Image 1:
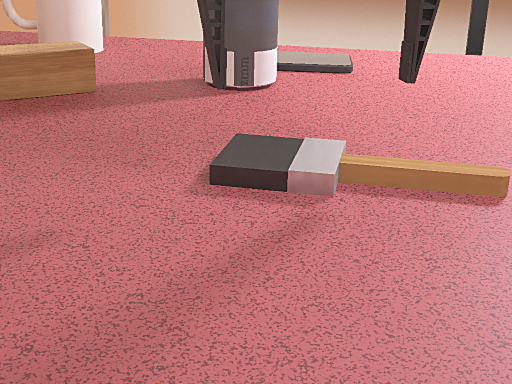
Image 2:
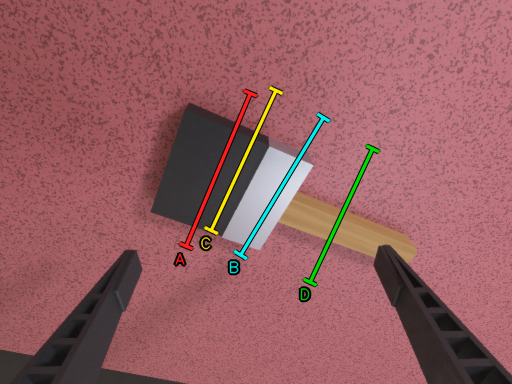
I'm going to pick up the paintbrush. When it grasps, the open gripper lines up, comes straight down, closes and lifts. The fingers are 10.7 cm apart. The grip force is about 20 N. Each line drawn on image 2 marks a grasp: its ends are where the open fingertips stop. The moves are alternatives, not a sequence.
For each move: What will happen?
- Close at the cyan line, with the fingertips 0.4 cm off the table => It's held firmly, and lifts cleanly.
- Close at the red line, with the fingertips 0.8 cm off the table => It's held firmly, and lifts cleanly.
